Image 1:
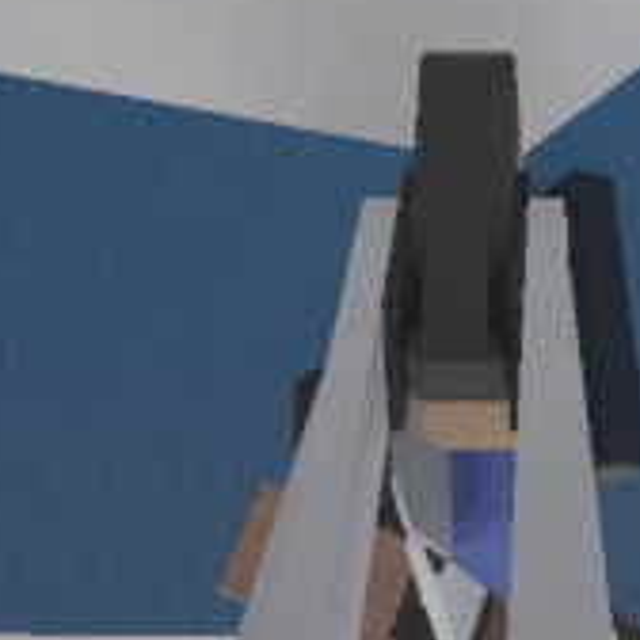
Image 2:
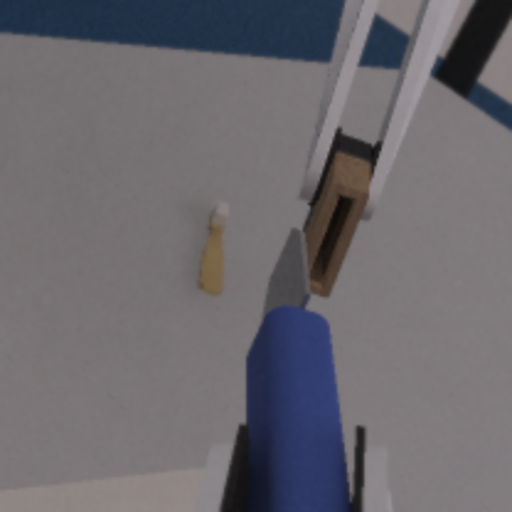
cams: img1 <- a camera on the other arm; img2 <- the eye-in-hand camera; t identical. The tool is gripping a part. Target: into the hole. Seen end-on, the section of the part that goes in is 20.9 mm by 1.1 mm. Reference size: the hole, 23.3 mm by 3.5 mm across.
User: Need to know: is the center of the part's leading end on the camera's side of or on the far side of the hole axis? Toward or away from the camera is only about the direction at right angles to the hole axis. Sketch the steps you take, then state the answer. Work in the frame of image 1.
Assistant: Image 1: leading end at (393, 419), hole at (479, 306)
Image 2: leading end at (282, 253), hole at (330, 241)
Let g be the gap along the axis, d the offset away from image 1's camera, and s the offset to the right in image 1
s ≈ -12.4 mm
In image 1 it looks 10.5 mm out along the axis: 0.3 g - 0.95 d - 0.11 s = 10.5
In image 2 it looks 3.7 mm out along the axis: 0.45 g + 0.77 d + 0.46 s = 3.7
Solving: g = 24.2 mm, d = -2.0 mm
=> camera's side
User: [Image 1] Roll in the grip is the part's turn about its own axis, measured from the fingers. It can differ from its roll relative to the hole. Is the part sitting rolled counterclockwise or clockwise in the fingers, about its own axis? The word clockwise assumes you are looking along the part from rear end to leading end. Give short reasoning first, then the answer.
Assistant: Across its leading end, its midline runs from (392, 480) to (394, 361)
Square in the fingers, that would run from (371, 477) to (414, 364)
So it's rolled about 22° clockwise
=> clockwise
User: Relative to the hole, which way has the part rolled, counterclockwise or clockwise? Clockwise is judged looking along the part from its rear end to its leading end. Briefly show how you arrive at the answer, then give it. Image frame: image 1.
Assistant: Across its leading end, its midline runs from (392, 480) to (394, 361)
Matched to the hole, that would run from (389, 480) to (397, 361)
So it's rolled about 3° clockwise
=> clockwise
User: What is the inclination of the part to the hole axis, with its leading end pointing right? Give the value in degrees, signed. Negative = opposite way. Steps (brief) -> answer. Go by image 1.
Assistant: Leading end at (393, 419)
50 mm back along its center line: (477, 498)
If it were straight, that would be at (426, 508)
The difference has a component of 52.1 px right
At about 7.11 px/mm, that's 52.1 / 7.11 = 7.3 mm
Its rear end leans asin(7.3 / 50) = 8° that way, so its leading end points left
=> -8
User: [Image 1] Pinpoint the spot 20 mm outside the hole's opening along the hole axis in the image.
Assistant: (487, 358)
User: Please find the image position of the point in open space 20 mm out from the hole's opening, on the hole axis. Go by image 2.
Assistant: (324, 283)
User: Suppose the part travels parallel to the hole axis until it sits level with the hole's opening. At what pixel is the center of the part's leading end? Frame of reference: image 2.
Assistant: (292, 205)
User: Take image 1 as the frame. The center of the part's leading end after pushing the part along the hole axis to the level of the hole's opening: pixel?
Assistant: (372, 361)
